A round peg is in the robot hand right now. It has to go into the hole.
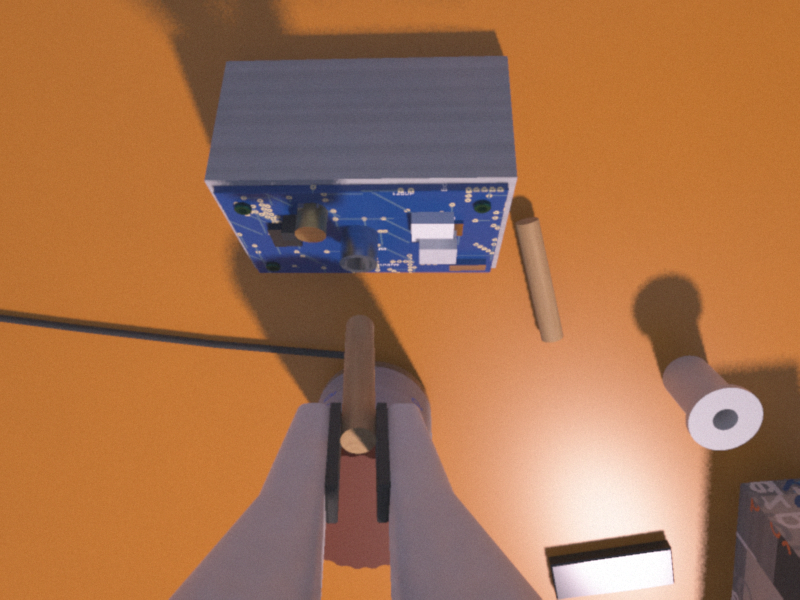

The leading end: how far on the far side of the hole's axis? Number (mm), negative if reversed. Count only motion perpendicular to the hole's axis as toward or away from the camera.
-2.0
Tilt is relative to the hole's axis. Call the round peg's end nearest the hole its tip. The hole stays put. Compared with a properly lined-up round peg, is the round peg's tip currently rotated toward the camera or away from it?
The tip is rotated 34° away from the camera.
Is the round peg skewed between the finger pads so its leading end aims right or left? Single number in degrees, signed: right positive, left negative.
0
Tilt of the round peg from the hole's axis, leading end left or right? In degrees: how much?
left, 1°
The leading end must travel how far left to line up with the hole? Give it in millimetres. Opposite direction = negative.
1.1
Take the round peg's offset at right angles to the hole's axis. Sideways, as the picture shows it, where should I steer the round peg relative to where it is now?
Further left
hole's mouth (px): (358, 264)
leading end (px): (359, 326)
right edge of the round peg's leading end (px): (373, 327)
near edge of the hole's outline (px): (358, 257)
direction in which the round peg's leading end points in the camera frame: [-0.05, -0.53, 0.85]
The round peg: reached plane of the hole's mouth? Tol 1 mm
no
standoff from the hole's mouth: 17.7 mm
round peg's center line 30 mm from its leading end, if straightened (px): (353, 456)
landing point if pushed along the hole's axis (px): (363, 260)
